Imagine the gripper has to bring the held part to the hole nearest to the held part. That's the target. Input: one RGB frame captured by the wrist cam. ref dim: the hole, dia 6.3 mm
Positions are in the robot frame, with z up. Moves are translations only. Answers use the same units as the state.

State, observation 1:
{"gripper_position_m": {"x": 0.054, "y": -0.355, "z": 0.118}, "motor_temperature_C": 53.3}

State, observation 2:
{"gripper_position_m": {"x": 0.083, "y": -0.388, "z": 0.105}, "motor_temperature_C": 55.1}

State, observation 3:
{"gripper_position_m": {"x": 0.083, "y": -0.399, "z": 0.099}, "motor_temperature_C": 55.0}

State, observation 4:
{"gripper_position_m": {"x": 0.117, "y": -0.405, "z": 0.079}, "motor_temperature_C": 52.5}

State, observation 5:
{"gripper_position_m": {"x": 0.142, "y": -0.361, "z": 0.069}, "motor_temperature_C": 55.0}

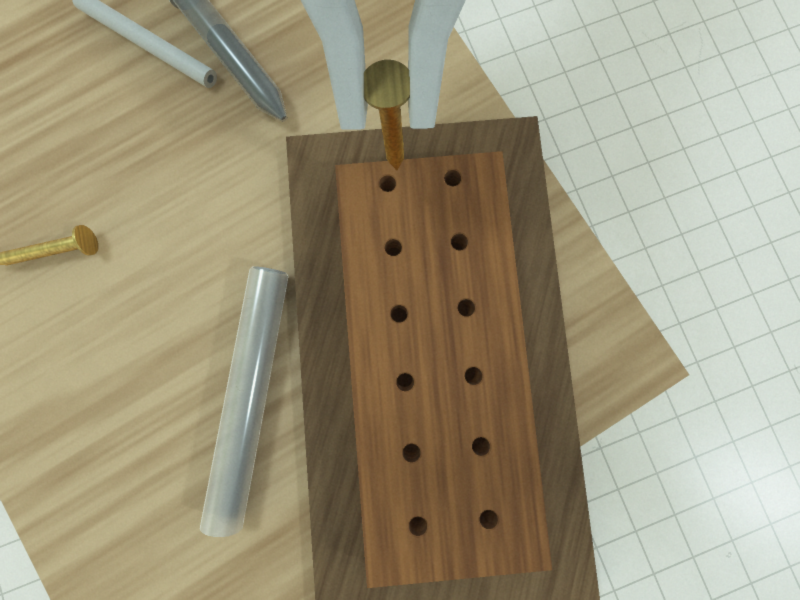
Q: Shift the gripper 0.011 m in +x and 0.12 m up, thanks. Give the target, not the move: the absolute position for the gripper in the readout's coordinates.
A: {"x": 0.153, "y": -0.361, "z": 0.189}

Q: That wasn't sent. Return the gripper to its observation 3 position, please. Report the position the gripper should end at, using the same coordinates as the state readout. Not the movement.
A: {"x": 0.083, "y": -0.399, "z": 0.099}
